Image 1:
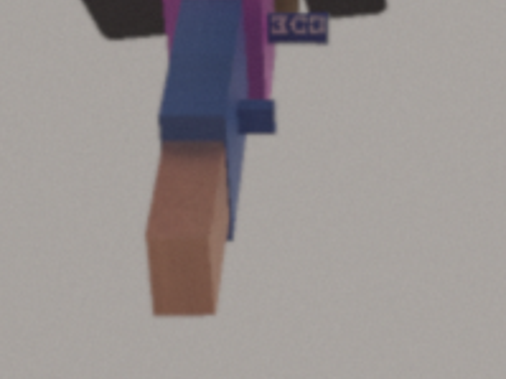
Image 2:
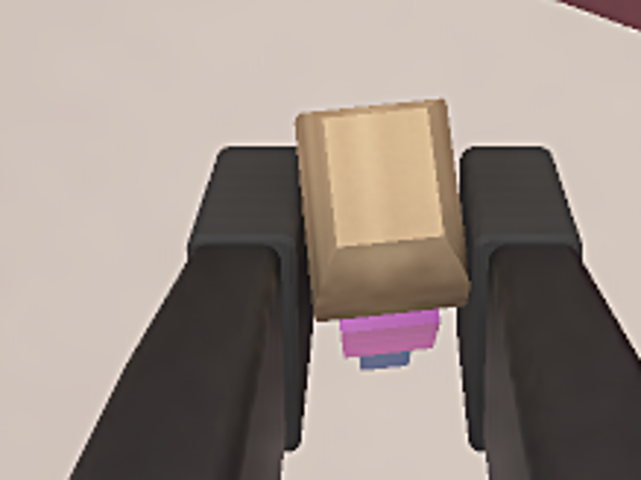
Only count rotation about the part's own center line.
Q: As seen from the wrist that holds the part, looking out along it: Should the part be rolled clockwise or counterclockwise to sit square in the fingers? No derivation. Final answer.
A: Clockwise
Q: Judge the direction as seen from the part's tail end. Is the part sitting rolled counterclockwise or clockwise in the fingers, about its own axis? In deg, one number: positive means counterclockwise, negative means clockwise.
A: 6
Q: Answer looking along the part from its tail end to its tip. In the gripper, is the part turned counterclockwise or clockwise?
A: Counterclockwise
